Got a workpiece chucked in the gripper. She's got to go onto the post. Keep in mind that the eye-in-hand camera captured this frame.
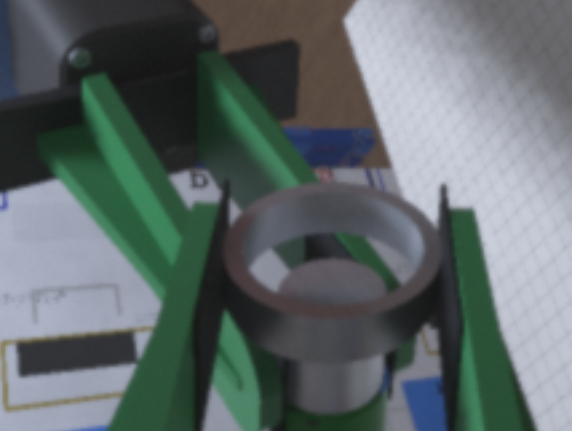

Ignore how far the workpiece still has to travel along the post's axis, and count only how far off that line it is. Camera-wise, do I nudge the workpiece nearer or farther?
farther
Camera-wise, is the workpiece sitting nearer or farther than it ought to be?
nearer
